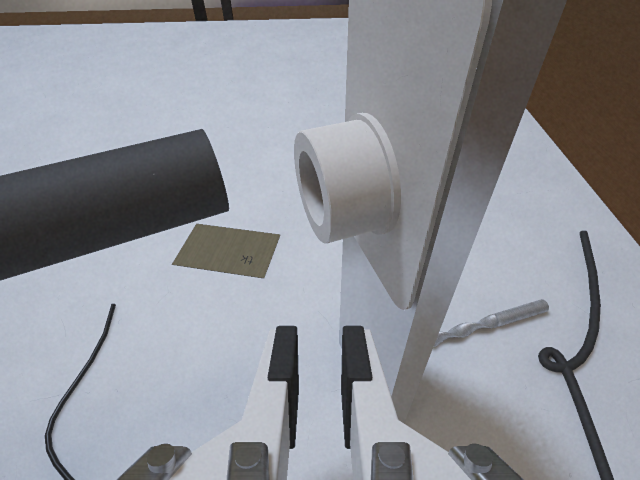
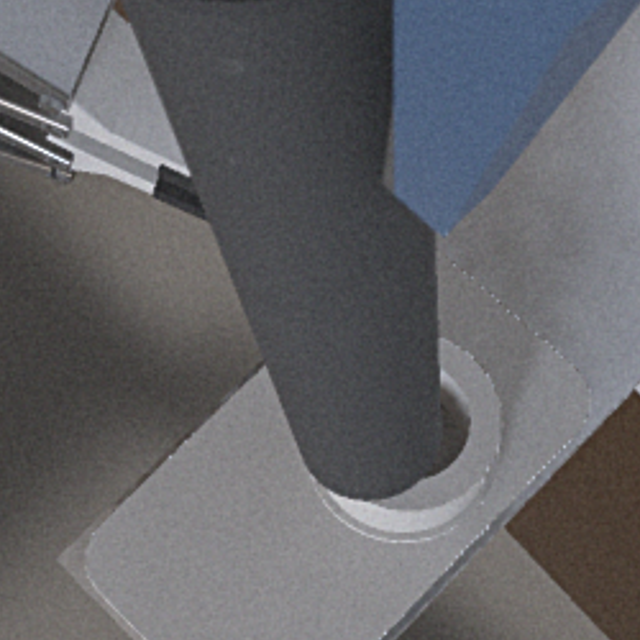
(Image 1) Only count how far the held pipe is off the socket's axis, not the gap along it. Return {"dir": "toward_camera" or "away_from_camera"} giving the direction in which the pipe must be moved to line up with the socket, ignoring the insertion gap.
{"dir": "away_from_camera"}

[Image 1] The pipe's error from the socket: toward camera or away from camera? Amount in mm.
Toward camera, 7.2 mm.

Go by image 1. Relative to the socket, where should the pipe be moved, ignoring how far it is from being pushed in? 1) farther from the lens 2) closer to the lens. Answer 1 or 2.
1

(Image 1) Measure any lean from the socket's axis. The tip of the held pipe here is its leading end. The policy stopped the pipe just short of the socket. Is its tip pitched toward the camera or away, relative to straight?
Its tip is pitched away from the camera.

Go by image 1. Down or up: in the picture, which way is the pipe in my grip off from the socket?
up

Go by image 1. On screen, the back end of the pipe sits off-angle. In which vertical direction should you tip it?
Up

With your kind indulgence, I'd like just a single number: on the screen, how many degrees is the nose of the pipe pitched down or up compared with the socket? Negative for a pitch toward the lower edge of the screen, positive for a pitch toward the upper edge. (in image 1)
+3.3°
